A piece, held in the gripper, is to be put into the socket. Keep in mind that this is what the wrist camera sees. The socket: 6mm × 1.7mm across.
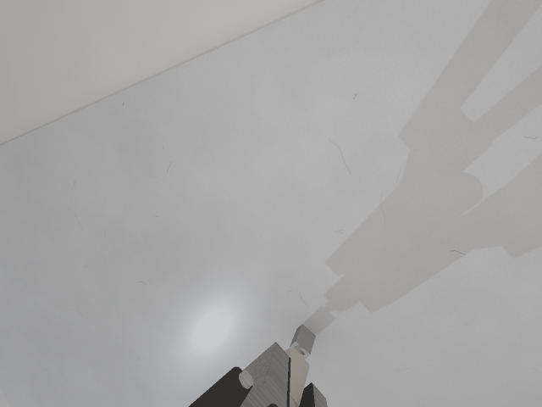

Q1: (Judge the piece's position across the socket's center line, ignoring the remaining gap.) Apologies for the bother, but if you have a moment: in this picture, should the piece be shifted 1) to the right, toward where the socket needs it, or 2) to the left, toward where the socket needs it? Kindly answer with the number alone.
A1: 1
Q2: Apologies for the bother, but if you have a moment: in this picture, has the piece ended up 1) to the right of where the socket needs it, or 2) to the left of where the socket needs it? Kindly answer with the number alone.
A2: 2
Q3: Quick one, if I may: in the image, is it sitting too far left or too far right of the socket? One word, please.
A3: left
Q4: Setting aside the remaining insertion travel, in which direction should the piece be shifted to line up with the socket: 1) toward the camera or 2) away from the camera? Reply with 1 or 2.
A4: 2
